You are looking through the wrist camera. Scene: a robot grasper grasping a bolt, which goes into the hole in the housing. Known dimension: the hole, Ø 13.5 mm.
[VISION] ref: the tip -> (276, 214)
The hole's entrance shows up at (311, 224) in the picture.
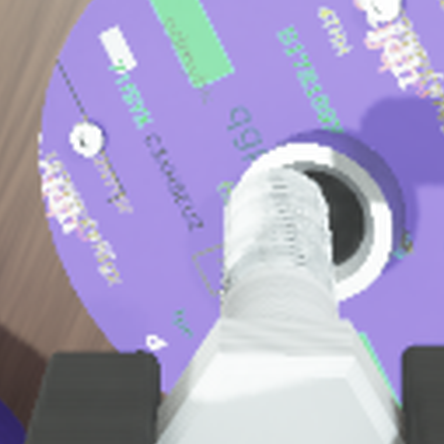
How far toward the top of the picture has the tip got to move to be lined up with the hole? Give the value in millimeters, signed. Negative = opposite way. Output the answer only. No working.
-8
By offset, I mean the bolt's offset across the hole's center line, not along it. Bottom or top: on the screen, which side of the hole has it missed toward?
top
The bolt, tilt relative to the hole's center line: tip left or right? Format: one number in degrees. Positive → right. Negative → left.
-20.1
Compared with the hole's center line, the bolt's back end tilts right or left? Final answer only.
right
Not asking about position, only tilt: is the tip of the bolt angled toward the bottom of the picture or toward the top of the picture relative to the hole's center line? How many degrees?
up, 0.9°
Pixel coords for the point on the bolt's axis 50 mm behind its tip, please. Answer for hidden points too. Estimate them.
(281, 422)
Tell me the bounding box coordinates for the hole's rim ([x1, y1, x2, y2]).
[261, 174, 361, 273]
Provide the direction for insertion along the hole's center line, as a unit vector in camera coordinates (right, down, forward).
[0.34, -0.22, 0.91]
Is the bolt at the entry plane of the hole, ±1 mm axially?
no
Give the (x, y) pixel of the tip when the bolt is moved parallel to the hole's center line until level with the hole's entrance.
(325, 168)
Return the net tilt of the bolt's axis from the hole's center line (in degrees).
20.1°
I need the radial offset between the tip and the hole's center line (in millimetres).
8 mm
